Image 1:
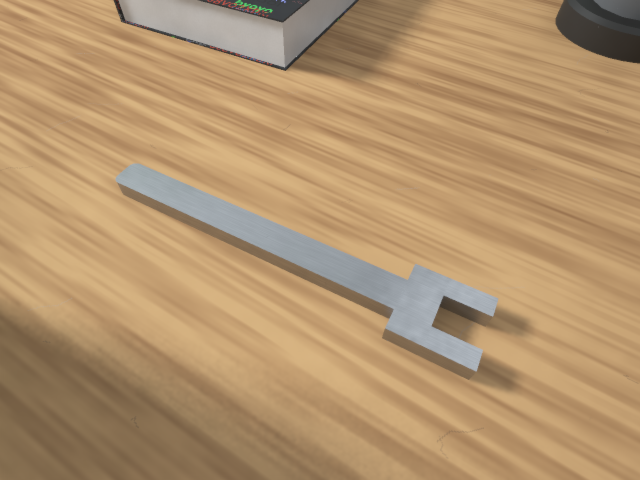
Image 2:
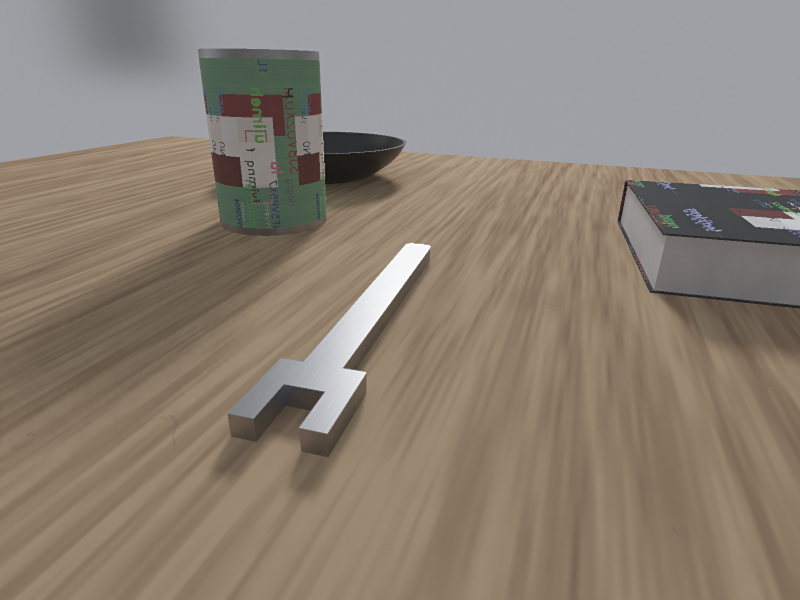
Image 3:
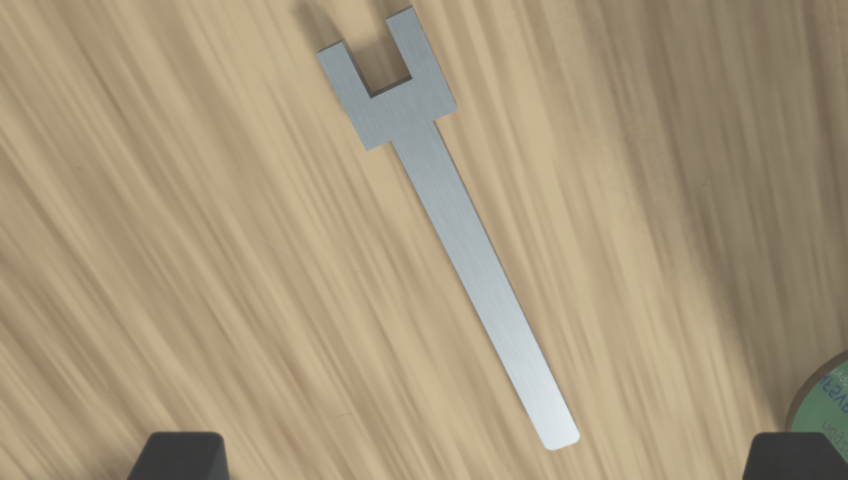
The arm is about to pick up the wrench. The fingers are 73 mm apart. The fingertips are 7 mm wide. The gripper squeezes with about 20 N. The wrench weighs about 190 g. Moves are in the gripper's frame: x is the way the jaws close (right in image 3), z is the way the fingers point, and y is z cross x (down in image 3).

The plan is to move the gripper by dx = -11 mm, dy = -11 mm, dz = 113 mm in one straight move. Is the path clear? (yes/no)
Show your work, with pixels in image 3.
Path of the gripper's tip: (487, 457) to (414, 145)
Height above the table: 140 mm to 27 mm
Nothing is in the way.
Answer: yes

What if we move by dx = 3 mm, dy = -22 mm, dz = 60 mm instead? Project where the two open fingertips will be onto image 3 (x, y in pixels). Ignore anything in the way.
(306, 171) and (655, 172)

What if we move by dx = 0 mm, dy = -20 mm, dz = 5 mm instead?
(219, 314) and (761, 315)
